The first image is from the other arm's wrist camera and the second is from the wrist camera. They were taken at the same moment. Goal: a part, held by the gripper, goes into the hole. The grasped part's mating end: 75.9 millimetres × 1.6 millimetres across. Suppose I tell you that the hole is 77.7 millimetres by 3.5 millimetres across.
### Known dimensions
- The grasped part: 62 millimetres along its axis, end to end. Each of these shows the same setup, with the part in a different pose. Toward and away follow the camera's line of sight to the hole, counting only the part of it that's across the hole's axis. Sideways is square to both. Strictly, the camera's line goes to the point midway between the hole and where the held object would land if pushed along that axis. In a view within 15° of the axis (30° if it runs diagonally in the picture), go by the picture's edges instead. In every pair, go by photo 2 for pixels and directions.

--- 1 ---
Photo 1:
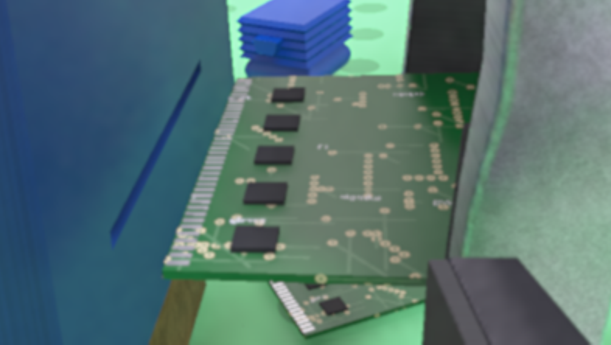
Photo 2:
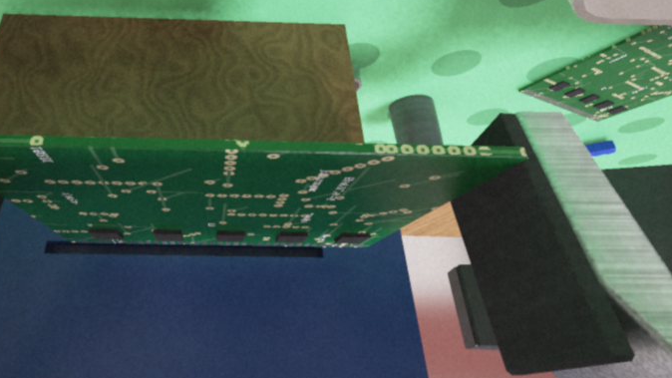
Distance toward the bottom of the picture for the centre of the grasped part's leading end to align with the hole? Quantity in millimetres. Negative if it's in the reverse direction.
-0.1
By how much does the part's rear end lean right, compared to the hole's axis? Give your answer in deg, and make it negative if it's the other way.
0
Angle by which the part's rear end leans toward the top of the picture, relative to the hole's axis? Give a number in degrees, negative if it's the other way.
-1
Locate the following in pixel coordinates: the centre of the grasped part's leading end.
x=220, y=242

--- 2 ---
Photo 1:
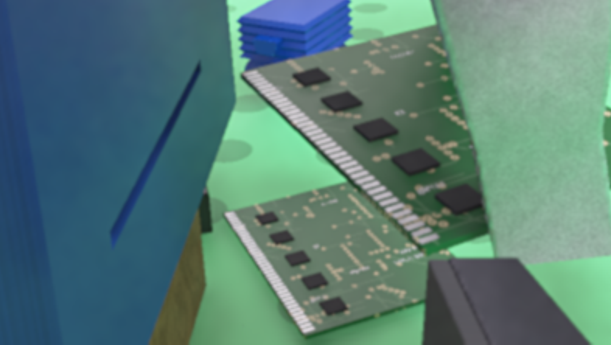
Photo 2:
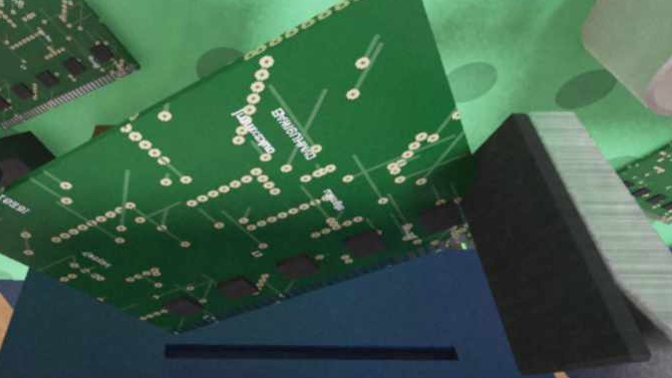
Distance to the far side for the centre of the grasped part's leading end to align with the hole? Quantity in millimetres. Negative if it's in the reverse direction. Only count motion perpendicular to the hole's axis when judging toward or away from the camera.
-2.2
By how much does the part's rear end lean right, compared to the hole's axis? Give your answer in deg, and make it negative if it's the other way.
-27
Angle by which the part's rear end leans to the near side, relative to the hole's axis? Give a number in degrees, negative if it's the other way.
19
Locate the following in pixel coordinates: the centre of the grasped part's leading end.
x=315, y=287

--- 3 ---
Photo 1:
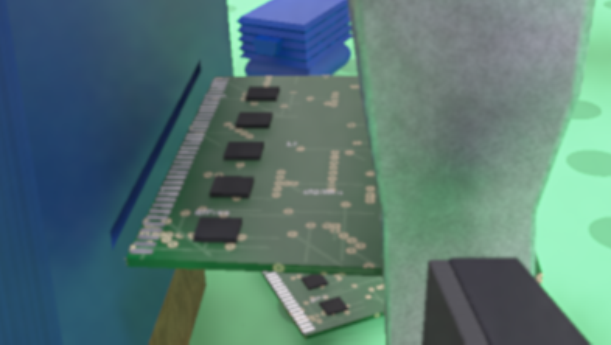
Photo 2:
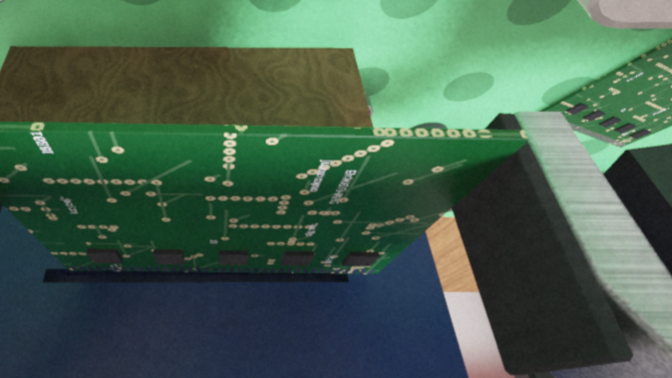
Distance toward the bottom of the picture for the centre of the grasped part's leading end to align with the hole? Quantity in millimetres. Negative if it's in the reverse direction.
0.4
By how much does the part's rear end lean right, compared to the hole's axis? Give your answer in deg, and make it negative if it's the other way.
0
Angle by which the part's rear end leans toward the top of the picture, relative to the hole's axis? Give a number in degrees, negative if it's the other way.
0
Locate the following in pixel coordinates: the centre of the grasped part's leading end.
x=223, y=269

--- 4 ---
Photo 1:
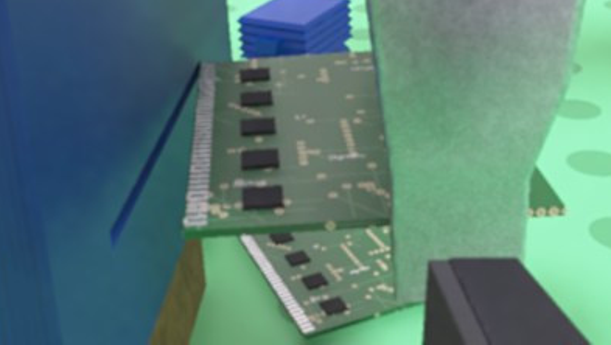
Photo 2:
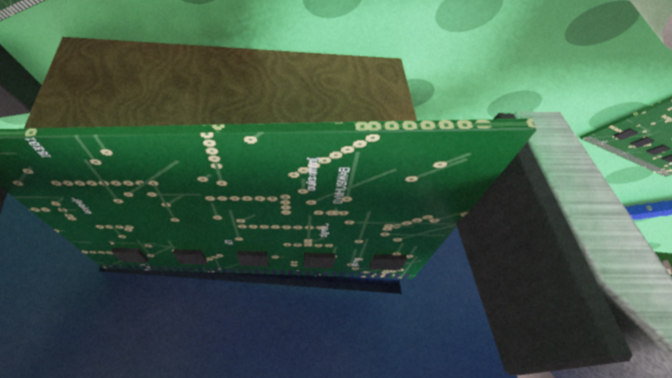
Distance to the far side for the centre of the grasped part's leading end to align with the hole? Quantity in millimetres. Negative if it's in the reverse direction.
0.3
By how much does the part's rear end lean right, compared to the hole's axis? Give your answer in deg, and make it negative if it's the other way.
-9
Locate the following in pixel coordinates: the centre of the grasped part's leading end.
x=250, y=270
